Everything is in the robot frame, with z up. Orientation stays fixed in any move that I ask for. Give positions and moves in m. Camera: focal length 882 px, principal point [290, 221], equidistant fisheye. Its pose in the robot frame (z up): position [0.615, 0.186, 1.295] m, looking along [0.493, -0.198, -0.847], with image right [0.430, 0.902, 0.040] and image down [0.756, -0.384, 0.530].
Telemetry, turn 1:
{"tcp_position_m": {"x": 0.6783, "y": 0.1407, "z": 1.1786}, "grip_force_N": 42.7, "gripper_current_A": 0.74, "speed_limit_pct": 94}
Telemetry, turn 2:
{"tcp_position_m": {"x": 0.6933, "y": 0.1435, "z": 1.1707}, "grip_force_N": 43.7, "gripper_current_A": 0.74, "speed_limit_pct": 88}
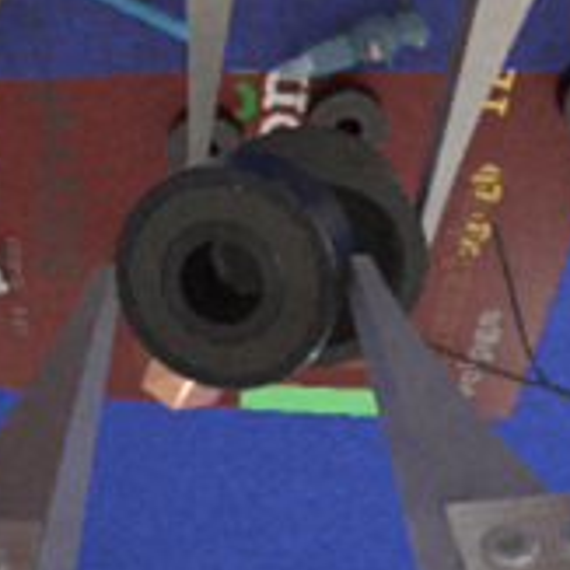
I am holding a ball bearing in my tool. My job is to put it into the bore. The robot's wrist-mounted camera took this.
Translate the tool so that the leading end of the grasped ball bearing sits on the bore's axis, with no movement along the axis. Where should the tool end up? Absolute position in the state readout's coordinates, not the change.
{"x": 0.7099, "y": 0.1504, "z": 1.1721}
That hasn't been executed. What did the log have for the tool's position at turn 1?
{"x": 0.6783, "y": 0.1407, "z": 1.1786}
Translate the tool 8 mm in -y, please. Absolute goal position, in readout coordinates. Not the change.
{"x": 0.6933, "y": 0.1355, "z": 1.1707}
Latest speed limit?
88%
